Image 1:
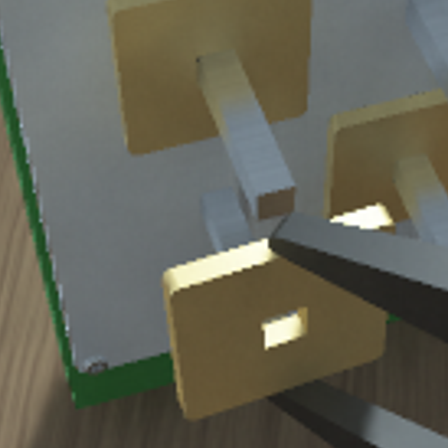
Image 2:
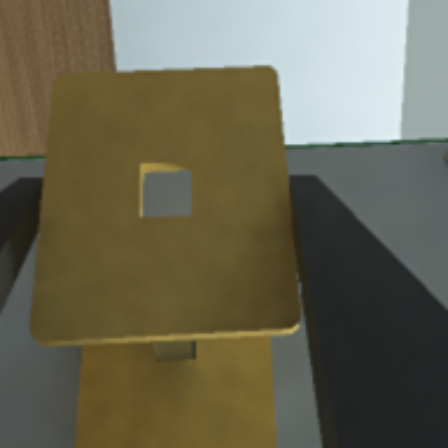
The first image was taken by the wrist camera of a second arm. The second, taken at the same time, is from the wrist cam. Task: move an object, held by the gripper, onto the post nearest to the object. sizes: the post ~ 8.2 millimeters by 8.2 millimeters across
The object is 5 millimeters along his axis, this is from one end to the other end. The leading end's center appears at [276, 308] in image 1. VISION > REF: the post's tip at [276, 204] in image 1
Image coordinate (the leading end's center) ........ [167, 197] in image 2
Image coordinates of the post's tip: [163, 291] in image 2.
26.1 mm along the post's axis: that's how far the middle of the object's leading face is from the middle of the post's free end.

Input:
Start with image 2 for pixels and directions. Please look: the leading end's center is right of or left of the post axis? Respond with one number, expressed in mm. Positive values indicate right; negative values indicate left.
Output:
2.1

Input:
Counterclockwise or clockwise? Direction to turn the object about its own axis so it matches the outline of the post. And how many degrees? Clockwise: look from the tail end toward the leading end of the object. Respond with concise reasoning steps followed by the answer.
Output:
Across its leading end, its midline runs from [46, 202] to [286, 191]
Matched to the post, that would run from [46, 200] to [286, 193]
So it's rolled about 1° counterclockwise
Final answer: Clockwise, 1 degree

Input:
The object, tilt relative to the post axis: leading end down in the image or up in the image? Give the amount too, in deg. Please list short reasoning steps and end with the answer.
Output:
Leading end at [167, 197]
10 mm back along its center line: [164, 179]
If it were straight, that would be at [163, 176]
The difference has a component of 2.8 px down in the image
At about 6.13 px/mm, that's 2.8 / 6.13 = 0.5 mm
Its tail end leans asin(0.5 / 10) = 3° that way, so its leading end points up in the image
Final answer: Up, 3 degrees

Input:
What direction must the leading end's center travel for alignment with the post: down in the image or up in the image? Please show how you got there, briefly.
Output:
Leading end at [167, 197], post at [163, 291]
Gap along the axis ≈ 26.1 mm
Pushed straight on, it lands at [176, 241]
Its miss has a component of 50.2 px up in the image
Scale that way ≈ 5.64 px/mm
Offset = 50.2 / 5.64 = 8.9 mm
Final answer: Down

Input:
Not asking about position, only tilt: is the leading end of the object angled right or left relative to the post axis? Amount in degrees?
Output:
Left, 2 degrees

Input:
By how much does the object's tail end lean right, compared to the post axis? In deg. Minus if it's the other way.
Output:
2

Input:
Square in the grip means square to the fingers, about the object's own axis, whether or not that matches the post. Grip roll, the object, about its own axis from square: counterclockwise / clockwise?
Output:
Counterclockwise
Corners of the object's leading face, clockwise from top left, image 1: [159, 271], [385, 201], [373, 339], [178, 403]
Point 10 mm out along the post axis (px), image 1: [292, 241]
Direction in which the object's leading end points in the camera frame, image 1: [-0.38, -0.79, 0.48]
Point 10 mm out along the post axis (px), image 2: [159, 277]
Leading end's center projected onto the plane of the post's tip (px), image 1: [234, 207]
